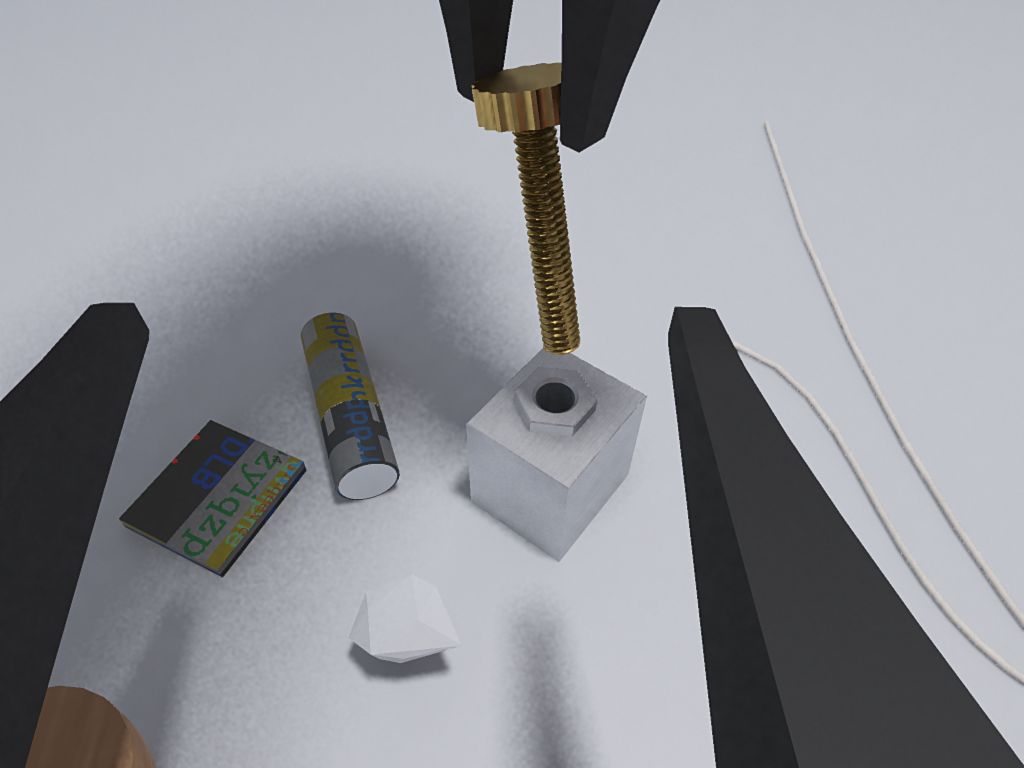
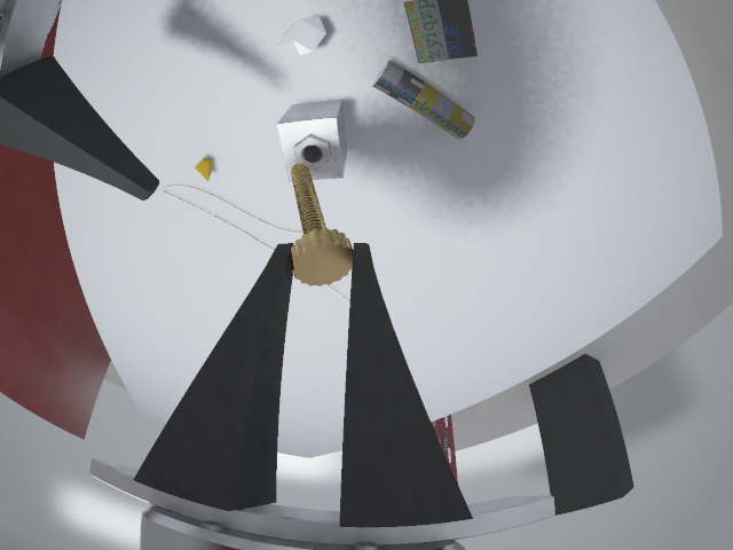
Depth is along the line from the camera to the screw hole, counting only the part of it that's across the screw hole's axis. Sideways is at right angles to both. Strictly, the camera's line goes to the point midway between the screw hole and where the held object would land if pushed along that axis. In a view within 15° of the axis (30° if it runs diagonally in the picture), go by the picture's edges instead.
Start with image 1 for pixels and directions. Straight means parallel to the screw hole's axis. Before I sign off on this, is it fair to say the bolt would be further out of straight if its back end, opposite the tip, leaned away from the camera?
Yes
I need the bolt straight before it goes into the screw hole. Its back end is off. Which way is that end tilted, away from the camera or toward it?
Away from the camera.
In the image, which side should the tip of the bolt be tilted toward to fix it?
Left
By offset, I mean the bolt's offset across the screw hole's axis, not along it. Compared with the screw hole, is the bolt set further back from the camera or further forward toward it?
Further forward
